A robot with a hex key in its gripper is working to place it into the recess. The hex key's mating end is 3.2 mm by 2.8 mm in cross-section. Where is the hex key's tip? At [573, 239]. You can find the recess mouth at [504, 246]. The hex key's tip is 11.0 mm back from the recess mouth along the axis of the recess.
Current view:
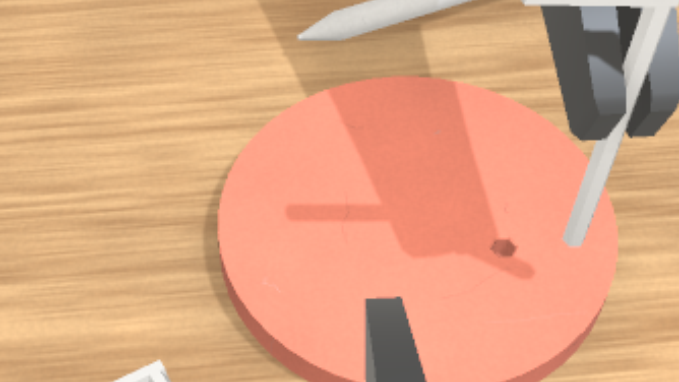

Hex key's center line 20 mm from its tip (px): [609, 141]
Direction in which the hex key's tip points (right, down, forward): [-0.04, 0.51, 0.86]
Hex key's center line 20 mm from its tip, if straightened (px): [605, 141]
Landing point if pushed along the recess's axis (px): [557, 285]
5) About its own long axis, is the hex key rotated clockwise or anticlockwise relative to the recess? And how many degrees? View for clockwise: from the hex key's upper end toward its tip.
Hard to tell from this view: probably between 28° clockwise and 0°. A closer look or another angle would help.
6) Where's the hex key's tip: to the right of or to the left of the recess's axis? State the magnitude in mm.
9.2 mm right
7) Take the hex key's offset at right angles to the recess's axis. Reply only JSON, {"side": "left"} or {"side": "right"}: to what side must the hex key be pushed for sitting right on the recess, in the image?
{"side": "left"}
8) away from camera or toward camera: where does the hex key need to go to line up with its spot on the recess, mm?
away from camera, 4.5 mm
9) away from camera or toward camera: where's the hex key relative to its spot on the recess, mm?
toward camera, 4.5 mm
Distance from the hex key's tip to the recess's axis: 10.3 mm
